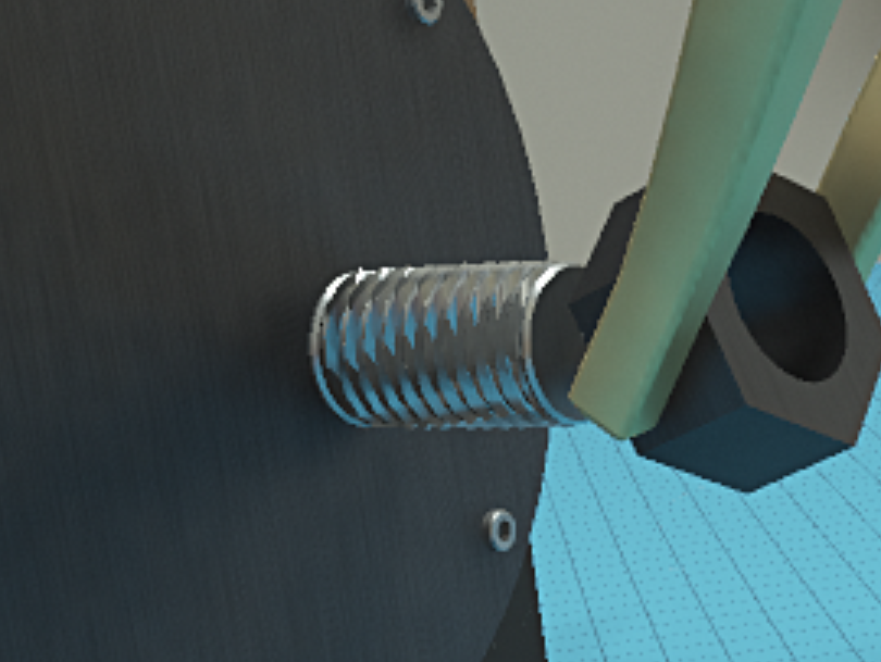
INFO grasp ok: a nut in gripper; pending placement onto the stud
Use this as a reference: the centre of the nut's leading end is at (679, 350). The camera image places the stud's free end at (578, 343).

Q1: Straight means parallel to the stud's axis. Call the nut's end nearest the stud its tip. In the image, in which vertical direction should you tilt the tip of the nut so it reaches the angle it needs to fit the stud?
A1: Up
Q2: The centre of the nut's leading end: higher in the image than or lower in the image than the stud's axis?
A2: lower
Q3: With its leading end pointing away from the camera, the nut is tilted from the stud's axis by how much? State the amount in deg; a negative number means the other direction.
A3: +2.7
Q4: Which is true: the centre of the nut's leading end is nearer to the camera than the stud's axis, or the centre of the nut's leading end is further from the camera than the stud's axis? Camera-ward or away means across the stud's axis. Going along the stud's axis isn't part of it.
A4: further
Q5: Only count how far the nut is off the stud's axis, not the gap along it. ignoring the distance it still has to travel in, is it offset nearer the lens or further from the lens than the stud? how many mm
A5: further from the lens, 4 mm
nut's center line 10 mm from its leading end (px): (742, 319)
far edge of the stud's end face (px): (624, 342)
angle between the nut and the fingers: 34.2°
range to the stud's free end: 33.5 cm
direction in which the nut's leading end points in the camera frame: [-0.76, 0.27, 0.59]
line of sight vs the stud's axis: 52.1°
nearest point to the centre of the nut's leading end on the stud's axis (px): (659, 341)
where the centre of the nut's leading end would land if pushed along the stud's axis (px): (598, 352)
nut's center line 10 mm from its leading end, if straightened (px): (749, 348)
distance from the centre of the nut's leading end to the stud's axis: 4 mm
